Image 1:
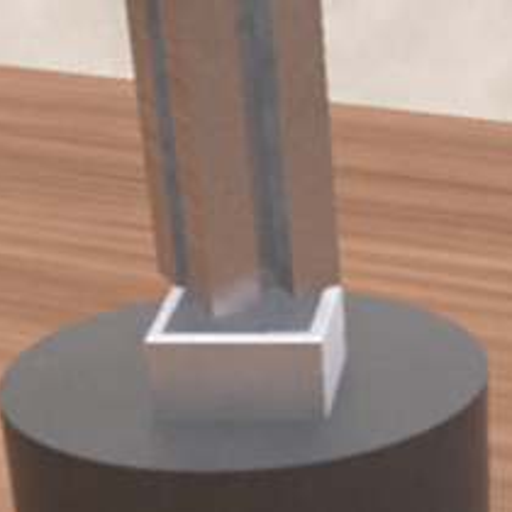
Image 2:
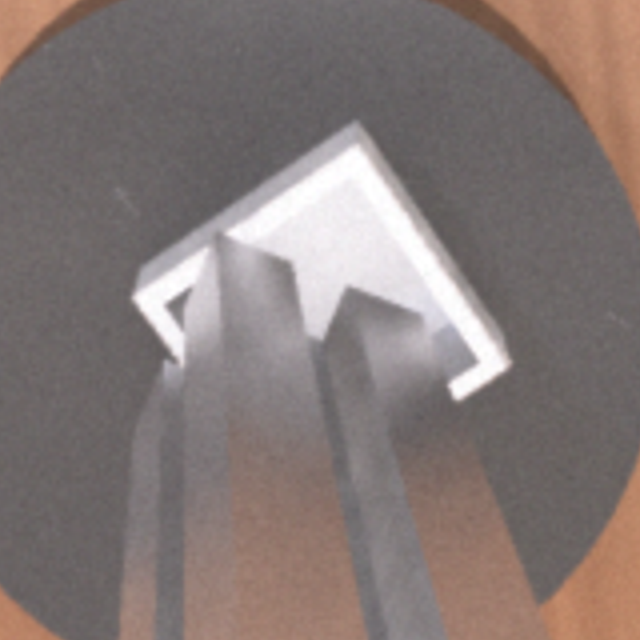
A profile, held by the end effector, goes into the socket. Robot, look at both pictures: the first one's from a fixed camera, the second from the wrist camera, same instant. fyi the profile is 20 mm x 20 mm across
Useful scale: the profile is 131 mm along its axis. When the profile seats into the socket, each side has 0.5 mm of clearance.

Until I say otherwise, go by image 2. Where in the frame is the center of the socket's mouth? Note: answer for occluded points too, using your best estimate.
(322, 333)
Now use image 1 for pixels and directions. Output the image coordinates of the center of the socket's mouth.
(246, 307)
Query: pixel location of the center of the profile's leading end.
(248, 279)
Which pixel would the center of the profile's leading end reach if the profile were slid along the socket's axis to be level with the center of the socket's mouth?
(249, 295)
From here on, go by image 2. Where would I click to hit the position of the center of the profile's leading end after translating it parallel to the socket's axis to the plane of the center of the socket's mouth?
(277, 366)
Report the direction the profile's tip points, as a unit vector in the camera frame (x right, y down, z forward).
[-0.07, -0.34, 0.94]
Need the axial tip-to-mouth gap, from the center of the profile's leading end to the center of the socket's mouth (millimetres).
2.3
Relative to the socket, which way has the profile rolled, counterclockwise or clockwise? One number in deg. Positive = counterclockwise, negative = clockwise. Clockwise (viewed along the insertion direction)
32.8
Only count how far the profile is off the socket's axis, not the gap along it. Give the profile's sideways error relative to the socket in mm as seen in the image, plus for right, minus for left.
-4.0 mm
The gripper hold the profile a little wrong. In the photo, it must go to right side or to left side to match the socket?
Right side
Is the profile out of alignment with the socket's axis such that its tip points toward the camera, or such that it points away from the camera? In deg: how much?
1.4° away
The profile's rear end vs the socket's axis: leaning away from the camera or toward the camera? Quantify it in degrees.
1.4° toward
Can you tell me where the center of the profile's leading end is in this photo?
(277, 373)
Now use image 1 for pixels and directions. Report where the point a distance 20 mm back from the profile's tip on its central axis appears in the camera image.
(235, 140)
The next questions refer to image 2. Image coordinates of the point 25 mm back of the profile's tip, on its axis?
(288, 450)
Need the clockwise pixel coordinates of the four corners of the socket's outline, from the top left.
(161, 304), (353, 173), (482, 362), (293, 486)
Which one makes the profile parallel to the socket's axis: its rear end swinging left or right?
left
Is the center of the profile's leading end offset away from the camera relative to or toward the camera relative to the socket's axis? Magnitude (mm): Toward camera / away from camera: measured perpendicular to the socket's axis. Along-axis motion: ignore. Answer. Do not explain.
3.3 mm away
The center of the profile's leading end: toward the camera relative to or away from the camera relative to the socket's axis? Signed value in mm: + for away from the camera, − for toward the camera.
3.3
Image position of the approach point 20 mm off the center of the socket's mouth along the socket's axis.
(322, 395)
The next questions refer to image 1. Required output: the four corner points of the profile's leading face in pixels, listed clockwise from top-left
(158, 272), (281, 243), (341, 285), (213, 318)
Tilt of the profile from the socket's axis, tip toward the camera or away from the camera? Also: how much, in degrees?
3.0° away
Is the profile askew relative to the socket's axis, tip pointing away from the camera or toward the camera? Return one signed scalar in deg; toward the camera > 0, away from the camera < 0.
-3.0
